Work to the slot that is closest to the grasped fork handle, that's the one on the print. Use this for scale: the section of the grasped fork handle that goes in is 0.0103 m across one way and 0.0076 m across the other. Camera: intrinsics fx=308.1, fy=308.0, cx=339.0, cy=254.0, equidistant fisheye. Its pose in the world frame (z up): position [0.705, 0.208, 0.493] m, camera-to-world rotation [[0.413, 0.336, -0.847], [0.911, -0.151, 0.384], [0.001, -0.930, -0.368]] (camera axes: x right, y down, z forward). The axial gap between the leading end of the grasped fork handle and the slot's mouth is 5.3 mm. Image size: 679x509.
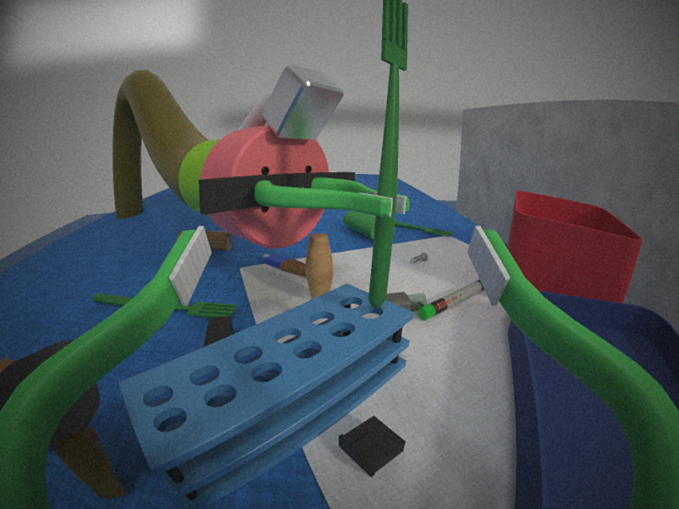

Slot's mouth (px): (371, 312)
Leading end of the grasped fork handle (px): (376, 305)
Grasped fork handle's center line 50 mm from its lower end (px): (385, 210)
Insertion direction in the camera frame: [0.00, 0.93, 0.37]
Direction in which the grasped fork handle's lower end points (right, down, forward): [-0.05, 0.95, 0.32]
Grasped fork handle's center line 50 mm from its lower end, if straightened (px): (381, 211)
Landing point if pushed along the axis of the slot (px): (376, 313)
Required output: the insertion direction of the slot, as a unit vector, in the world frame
[0.00, 0.00, -1.00]
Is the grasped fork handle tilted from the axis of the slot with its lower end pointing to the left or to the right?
Left
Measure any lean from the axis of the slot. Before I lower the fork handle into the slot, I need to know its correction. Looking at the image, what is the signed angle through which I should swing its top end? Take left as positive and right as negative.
2°
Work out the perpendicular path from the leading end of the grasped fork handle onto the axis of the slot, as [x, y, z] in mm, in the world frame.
[-2.6, -1.3, 0.0]
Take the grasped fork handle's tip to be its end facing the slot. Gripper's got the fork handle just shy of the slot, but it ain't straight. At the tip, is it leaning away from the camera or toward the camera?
Toward
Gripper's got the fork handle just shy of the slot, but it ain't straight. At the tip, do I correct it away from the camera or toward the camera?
Away
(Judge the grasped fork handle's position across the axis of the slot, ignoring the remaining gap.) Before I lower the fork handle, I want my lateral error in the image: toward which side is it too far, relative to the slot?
The right.
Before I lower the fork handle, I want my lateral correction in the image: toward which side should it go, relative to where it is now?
The left.
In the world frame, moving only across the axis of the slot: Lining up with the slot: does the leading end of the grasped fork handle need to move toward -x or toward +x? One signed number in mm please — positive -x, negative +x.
+2.6
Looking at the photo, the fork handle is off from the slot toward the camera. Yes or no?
Yes
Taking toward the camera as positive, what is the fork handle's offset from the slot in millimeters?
1.6 mm
